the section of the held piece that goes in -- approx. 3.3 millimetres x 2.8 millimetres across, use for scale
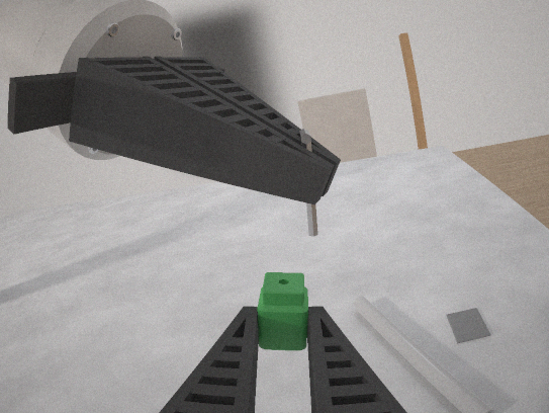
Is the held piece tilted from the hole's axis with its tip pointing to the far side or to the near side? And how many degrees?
2 degrees to the far side
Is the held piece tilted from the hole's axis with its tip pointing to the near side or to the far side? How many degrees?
2 degrees to the far side
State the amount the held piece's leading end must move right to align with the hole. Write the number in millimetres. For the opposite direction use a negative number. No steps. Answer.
-9.1
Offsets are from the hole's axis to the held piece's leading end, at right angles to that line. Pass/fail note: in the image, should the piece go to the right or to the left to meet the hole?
To the left
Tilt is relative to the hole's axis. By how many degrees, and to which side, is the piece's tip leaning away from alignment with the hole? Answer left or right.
6 degrees, right
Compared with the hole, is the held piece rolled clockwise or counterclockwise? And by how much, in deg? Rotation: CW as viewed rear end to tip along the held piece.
Can't tell exactly from this view: probably between 30 degrees clockwise and 16 degrees counterclockwise. A closer look or another angle would help.
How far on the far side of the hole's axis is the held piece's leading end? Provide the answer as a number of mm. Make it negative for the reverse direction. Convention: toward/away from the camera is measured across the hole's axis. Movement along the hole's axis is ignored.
2.1
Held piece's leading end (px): [313, 234]
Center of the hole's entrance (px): [283, 281]
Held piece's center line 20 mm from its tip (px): [308, 173]
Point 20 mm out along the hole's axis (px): [284, 225]
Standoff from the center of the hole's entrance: 16.2 mm
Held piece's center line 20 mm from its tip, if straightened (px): [315, 173]
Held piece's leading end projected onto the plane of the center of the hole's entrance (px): [311, 279]
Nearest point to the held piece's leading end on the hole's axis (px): [284, 236]
